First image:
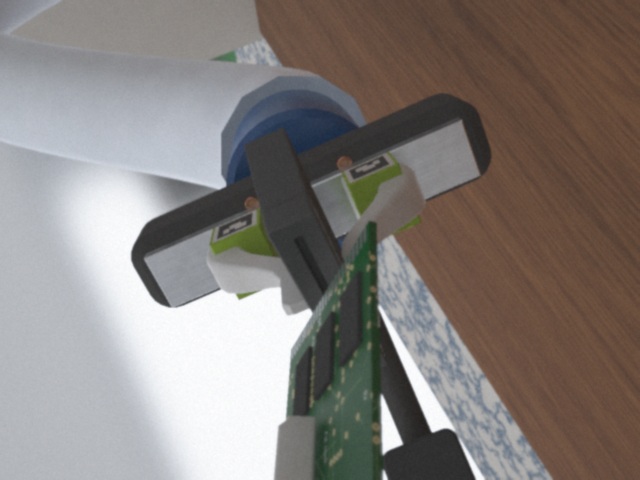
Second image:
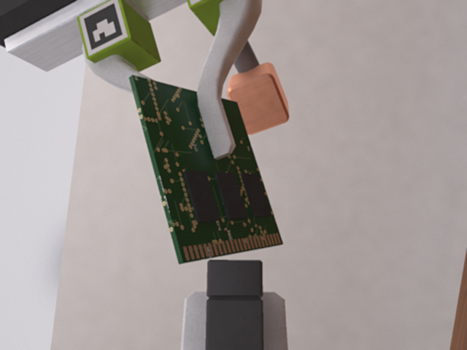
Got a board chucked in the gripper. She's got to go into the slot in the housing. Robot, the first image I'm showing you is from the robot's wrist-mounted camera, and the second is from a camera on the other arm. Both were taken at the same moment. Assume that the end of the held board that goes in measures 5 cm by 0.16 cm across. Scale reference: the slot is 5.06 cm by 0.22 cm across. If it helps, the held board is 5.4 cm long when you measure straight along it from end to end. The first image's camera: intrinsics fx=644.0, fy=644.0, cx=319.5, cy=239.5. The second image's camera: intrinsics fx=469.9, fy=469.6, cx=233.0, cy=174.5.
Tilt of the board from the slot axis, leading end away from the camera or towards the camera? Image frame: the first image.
Towards
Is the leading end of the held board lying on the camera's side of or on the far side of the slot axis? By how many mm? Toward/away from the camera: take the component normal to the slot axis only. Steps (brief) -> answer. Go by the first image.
The first image: leading end at (328, 293), slot at (335, 307)
The second image: leading end at (238, 253), slot at (234, 274)
Let g be the gap along the axis, d the offset away from the first image's camera, and s the offset to the right in the first image
s ≈ -0.4 mm
In the first image it looks -3.5 mm out along the axis: 0.75 g + 0.67 d = -3.5
In the second image it looks 6.2 mm out along the axis: 1.0 g + 0.1 d + 0.01 s = 6.2
Solving: g = 7.6 mm, d = -13.7 mm
Answer: Camera's side, 13.7 mm
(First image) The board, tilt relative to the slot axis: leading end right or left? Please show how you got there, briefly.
Leading end at (328, 293)
30 mm back along its center line: (323, 423)
If it were straight, that would be at (366, 407)
The difference has a component of 46.3 px left
At about 5.42 px/mm, that's 46.3 / 5.42 = 8.5 mm
Its back end leans asin(8.5 / 30) = 16° that way, so its leading end points right
Answer: Right
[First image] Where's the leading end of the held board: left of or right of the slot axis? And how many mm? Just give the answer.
Left, 0.4 mm
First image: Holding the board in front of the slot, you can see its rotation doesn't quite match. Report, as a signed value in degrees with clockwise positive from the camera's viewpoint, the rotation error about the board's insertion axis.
+38 degrees
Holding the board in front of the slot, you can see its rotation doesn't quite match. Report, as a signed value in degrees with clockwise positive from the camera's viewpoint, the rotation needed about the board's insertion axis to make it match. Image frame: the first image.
-38 degrees
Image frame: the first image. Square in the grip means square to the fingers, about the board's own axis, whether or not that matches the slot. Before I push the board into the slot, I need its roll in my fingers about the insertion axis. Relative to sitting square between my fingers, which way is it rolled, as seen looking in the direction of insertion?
Clockwise
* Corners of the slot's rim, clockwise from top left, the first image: (293, 239), (302, 235), (368, 362), (361, 365)
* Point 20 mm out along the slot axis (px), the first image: (357, 373)
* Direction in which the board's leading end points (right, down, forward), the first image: [0.04, -0.76, 0.65]
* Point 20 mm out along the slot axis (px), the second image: (235, 200)
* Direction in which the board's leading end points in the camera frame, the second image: [0.29, 0.93, -0.24]
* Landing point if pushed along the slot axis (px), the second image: (238, 279)
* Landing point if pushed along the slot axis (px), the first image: (320, 269)
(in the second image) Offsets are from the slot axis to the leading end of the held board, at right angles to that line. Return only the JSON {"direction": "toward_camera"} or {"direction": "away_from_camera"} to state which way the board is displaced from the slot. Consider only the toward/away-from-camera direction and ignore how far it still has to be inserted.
{"direction": "away_from_camera"}
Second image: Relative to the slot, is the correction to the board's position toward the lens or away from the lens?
Toward the lens
